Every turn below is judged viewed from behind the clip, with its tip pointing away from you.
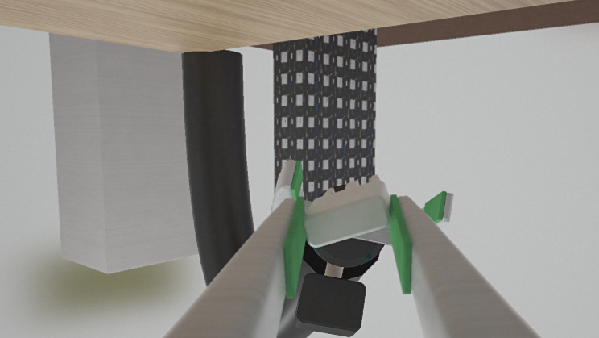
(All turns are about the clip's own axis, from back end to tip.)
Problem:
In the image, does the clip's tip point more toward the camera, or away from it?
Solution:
away
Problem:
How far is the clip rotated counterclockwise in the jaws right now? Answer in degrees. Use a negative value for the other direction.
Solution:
17.0
